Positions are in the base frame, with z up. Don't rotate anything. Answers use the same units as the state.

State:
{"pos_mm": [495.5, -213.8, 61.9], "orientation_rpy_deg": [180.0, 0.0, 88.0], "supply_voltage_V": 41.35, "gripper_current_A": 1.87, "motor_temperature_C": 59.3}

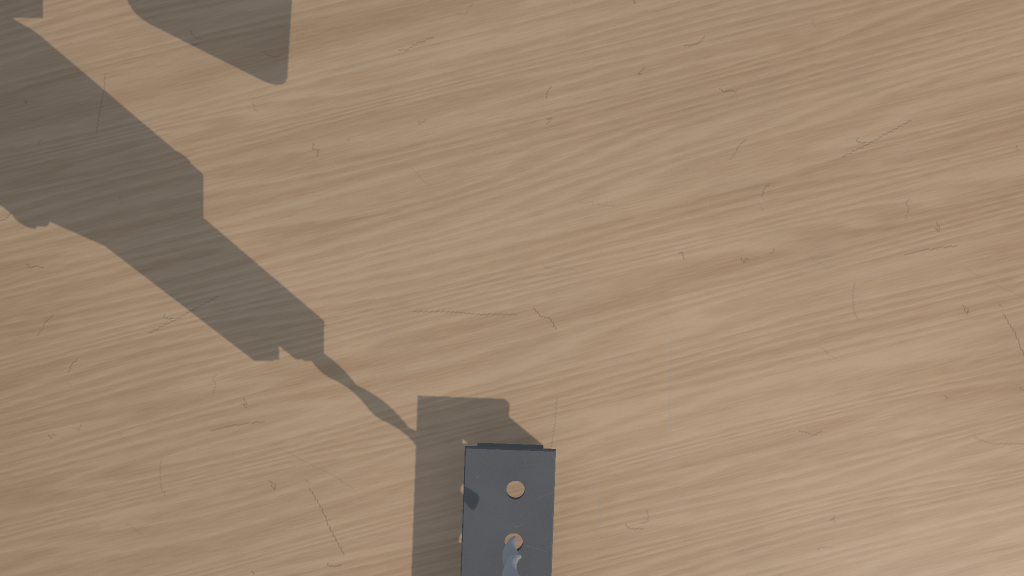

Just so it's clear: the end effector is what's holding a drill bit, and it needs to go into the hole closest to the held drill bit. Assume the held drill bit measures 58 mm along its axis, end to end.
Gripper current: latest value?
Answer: 1.87 A

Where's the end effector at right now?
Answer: [495.5, -213.8, 61.9]

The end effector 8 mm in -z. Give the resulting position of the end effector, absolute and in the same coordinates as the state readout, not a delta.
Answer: [495.5, -213.8, 53.9]
